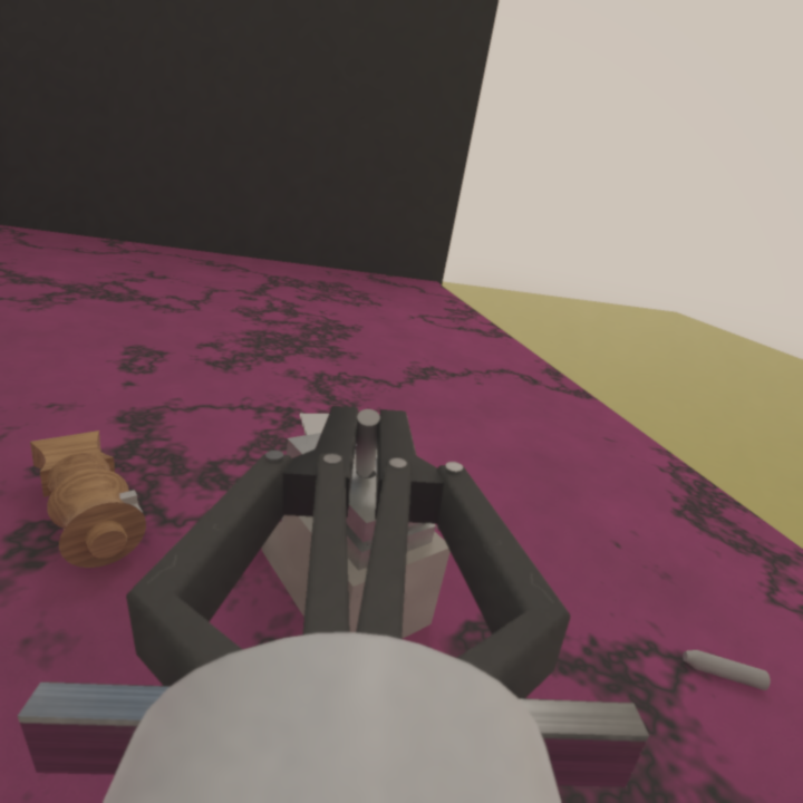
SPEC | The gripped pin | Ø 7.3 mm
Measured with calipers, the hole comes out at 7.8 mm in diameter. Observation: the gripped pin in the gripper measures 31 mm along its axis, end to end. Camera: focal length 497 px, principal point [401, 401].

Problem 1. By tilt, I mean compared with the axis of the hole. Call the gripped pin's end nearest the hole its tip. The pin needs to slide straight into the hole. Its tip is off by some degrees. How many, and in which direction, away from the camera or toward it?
21 degrees, away from the camera.
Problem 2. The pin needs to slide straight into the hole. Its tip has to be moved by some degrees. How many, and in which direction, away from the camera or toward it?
21 degrees, toward the camera.
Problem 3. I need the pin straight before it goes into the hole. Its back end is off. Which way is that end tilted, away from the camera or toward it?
Toward the camera.
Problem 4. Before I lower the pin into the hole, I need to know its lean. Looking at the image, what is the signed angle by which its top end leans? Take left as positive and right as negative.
3°
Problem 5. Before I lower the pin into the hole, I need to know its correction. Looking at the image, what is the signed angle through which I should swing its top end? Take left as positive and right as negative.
-3°
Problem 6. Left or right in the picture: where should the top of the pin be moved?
Right
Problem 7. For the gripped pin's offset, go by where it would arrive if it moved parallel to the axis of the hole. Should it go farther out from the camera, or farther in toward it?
Farther out from the camera, 2 mm.
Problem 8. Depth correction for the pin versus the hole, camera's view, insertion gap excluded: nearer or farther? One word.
farther
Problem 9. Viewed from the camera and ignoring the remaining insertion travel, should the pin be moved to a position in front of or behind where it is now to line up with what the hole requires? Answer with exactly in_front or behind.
behind
